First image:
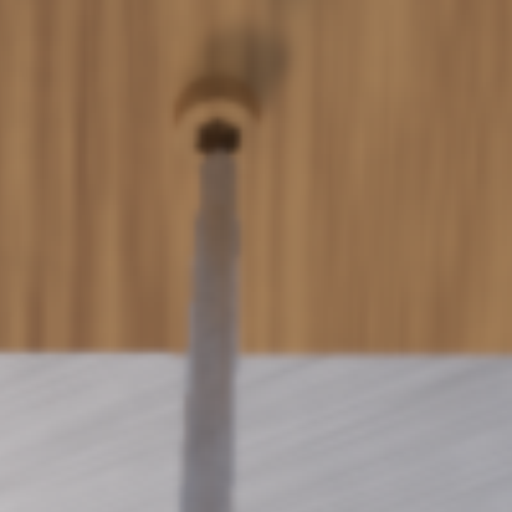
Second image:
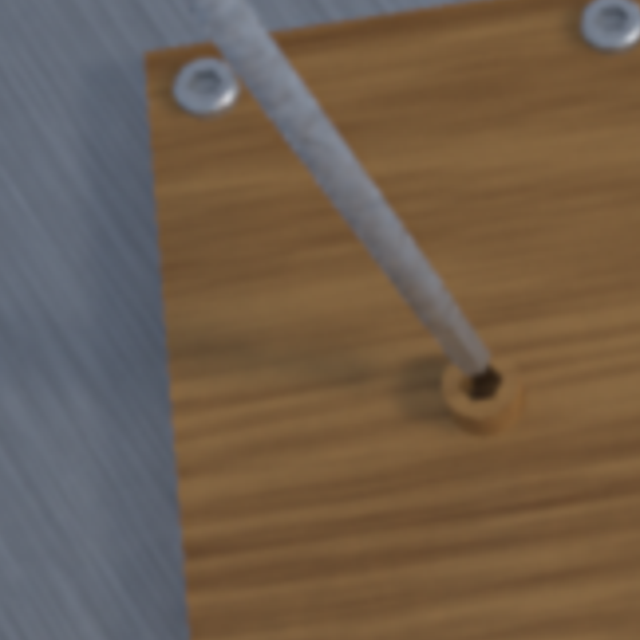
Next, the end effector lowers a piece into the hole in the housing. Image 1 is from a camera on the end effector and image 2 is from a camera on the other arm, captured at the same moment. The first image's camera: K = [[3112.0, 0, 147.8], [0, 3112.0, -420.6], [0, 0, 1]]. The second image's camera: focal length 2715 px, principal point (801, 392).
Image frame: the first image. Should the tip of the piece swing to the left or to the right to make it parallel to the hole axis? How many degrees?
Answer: 2° left
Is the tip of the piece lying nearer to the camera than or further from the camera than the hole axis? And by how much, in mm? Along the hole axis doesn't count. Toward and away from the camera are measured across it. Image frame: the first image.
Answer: 0.1 mm nearer
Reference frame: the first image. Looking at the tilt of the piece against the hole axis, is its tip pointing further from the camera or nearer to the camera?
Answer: Further
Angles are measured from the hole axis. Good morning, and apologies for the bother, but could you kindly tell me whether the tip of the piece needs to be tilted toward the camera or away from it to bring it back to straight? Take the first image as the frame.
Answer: Toward
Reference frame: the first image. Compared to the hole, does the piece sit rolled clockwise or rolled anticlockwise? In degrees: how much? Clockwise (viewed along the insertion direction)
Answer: Unclear from this view: somewhere between 23° clockwise and 5° anticlockwise. I'd look again from closer, or from another side.
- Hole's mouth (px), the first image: (218, 139)
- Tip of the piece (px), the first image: (219, 168)
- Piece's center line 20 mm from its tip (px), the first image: (215, 288)
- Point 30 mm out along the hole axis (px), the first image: (227, 379)
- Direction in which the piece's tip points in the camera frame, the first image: [0.04, -0.21, 0.98]
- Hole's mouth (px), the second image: (480, 382)
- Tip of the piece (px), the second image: (473, 360)
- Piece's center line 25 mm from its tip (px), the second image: (380, 232)
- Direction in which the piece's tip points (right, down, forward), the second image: [0.16, 0.37, 0.92]
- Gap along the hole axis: 4.2 mm
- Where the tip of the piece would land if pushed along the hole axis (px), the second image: (480, 382)
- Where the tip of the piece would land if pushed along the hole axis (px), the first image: (218, 138)
